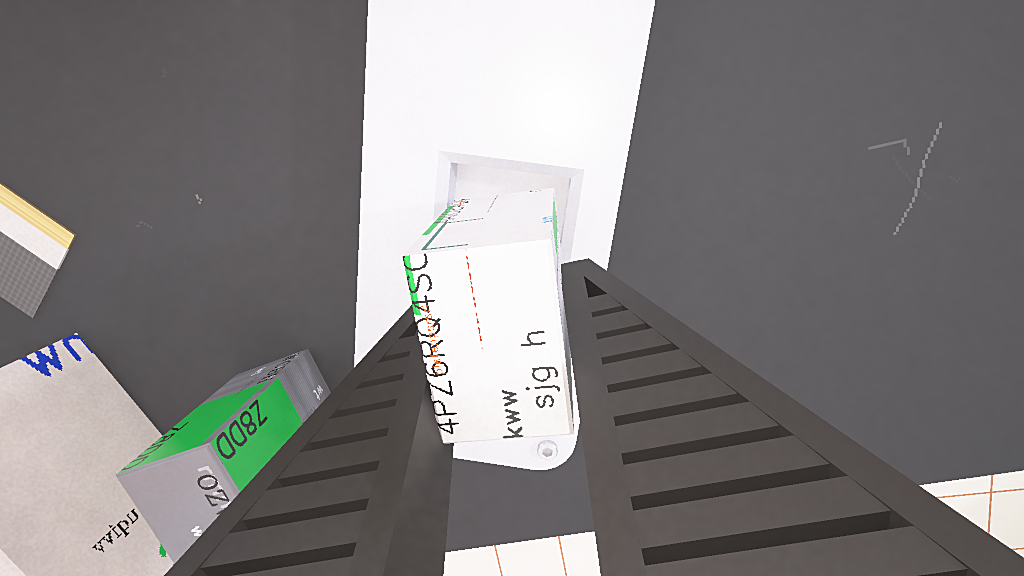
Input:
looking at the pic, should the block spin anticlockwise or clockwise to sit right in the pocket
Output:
clockwise

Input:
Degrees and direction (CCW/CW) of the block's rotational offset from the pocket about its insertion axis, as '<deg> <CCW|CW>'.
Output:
15 CCW

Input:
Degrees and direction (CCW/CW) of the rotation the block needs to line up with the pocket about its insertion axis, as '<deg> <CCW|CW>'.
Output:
15 CW

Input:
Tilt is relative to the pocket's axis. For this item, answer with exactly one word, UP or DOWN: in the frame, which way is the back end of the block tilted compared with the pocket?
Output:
DOWN

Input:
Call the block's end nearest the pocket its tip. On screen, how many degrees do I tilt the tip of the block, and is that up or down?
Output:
2°, down

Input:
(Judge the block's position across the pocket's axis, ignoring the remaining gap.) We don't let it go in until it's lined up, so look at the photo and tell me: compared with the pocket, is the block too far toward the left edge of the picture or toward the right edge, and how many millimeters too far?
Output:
Toward the right edge, 3.1 mm

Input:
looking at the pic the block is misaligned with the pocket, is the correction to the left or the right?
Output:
to the left

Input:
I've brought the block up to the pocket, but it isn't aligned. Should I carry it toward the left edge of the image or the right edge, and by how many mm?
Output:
The left edge, 3.1 mm

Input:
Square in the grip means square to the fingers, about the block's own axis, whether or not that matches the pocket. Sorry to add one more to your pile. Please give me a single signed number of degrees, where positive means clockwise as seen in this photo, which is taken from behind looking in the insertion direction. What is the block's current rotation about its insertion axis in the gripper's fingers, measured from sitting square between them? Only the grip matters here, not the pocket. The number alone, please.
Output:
7

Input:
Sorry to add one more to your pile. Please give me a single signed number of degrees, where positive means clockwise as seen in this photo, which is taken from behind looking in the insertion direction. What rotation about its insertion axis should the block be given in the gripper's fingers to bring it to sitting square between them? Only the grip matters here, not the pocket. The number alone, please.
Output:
-7
